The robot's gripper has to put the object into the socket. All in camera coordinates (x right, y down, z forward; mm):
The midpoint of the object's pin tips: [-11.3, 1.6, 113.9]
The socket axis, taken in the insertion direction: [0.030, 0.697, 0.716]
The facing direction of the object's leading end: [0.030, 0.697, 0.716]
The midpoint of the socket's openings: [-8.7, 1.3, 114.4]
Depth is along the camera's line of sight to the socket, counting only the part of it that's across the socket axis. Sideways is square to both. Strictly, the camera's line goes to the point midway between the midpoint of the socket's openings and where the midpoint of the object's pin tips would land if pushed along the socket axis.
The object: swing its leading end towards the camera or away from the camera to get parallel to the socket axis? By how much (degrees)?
0 deg
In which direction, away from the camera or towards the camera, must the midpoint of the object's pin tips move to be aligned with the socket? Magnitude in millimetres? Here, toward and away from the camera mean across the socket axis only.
0.2 mm away
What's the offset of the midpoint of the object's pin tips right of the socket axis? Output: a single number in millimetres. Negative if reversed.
-2.6
